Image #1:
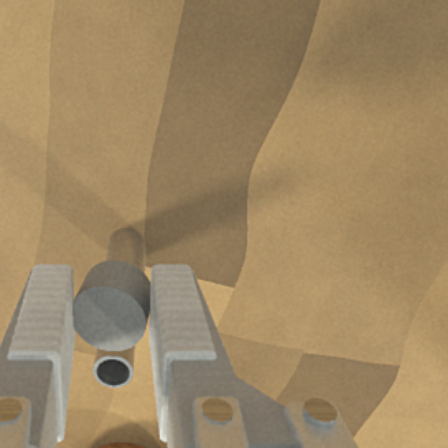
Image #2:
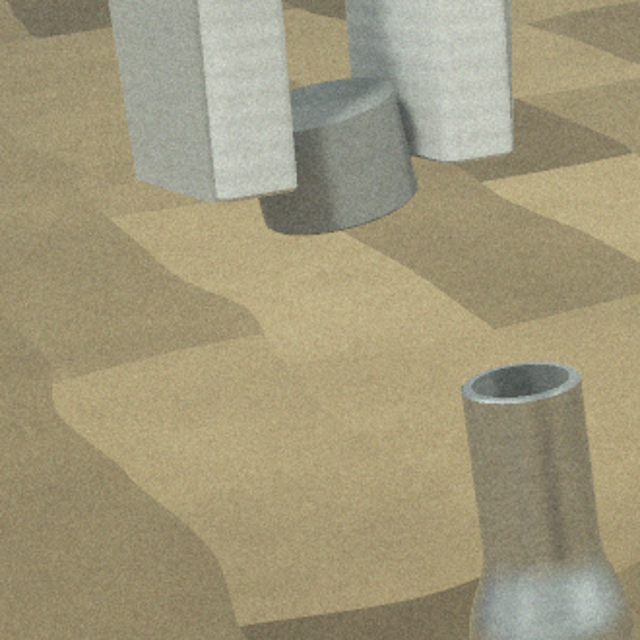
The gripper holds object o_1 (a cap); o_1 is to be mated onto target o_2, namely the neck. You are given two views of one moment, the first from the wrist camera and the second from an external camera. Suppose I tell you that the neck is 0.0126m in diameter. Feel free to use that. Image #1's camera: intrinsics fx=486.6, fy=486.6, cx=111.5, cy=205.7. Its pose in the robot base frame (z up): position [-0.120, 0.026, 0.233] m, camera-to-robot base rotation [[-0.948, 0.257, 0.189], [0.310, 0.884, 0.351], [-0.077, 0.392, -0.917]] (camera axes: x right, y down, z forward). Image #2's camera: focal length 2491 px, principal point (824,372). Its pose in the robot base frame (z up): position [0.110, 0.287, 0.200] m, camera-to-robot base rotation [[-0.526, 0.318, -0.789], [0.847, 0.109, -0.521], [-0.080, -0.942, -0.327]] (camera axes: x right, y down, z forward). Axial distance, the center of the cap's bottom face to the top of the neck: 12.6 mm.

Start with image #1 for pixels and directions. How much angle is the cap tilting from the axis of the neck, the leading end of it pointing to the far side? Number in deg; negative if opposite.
-1.2
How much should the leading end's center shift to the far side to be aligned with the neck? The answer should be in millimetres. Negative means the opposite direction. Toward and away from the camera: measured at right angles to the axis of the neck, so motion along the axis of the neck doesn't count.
37.8
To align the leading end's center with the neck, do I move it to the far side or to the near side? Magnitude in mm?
Far side, 37.8 mm
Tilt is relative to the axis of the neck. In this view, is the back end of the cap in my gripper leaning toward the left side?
Yes
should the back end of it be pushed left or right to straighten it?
right
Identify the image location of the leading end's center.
(118,290)
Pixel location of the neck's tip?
(113,372)
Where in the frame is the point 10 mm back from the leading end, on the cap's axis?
(109,313)
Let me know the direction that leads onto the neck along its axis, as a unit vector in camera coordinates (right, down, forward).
[0.08, -0.39, 0.92]
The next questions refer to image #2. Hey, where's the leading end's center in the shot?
(342,205)
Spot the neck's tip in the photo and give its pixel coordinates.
(520,380)
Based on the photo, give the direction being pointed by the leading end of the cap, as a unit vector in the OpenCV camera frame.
[0.17, 0.90, 0.41]
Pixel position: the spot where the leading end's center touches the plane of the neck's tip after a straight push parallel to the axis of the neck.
(357,309)
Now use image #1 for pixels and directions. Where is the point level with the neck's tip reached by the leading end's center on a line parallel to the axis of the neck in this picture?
(121,265)
